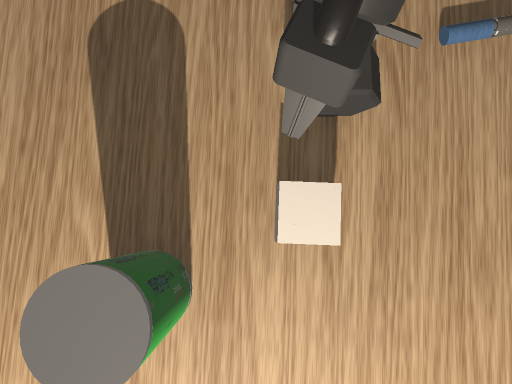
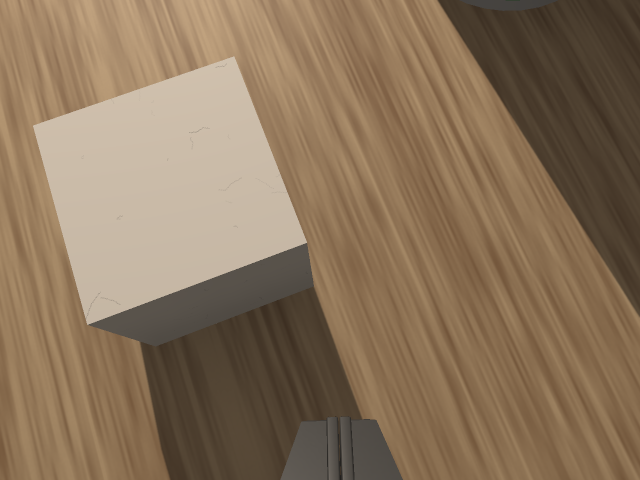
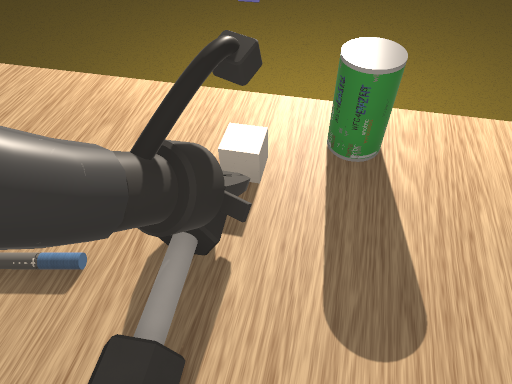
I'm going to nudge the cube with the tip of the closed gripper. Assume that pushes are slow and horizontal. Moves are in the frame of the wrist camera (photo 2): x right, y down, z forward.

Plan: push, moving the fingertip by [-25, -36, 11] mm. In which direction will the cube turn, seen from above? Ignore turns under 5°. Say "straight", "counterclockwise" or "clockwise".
straight

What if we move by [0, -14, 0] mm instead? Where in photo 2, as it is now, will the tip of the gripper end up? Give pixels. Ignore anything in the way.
[339, 363]

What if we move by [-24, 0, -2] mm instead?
[209, 441]
